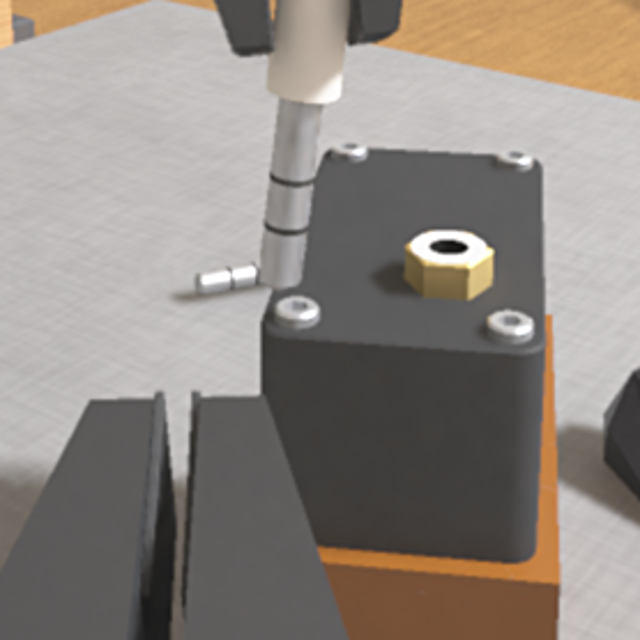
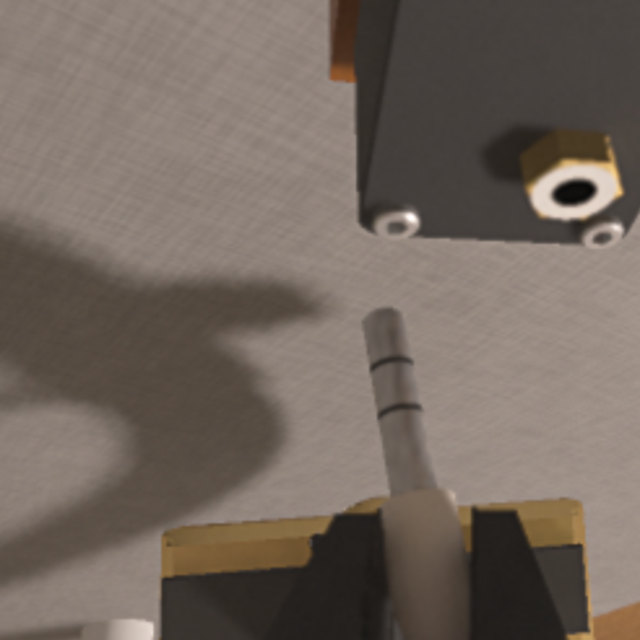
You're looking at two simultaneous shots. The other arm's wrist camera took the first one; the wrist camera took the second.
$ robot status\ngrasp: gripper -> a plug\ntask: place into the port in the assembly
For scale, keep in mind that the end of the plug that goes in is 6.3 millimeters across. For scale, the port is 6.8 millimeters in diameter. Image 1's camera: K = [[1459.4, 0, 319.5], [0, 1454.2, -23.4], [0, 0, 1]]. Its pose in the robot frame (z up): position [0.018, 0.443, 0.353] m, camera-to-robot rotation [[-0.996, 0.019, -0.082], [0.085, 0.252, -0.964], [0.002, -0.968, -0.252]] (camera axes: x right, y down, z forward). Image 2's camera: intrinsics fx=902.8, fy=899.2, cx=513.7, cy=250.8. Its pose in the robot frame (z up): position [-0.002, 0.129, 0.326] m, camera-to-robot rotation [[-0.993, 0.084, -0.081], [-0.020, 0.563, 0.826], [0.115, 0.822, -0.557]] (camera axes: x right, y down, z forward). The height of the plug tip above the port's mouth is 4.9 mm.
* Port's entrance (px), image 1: (448, 247)
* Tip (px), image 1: (278, 283)
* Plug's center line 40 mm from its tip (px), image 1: (310, 22)
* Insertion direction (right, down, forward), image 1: [0.00, 0.97, 0.25]
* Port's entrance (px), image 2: (574, 192)
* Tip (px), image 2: (382, 314)
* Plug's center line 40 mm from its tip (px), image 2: (429, 578)
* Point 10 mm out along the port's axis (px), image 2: (585, 251)
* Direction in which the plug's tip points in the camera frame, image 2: [-0.23, -0.81, 0.54]
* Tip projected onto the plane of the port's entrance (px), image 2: (381, 287)
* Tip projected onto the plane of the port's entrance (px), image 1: (278, 313)
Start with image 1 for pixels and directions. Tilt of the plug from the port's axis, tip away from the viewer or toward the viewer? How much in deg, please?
0 degrees
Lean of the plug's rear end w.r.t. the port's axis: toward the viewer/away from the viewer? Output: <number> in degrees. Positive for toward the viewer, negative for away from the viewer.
0
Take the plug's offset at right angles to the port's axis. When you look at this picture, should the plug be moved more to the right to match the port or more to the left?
right
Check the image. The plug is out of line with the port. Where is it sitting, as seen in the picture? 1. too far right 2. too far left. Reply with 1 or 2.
2
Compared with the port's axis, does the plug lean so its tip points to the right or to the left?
Left
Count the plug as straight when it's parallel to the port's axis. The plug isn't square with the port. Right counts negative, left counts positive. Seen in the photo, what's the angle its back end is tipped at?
-7°
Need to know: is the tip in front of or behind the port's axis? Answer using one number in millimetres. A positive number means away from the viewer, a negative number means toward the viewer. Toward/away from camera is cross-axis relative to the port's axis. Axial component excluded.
-23.7
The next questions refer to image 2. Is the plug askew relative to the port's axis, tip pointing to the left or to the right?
Left
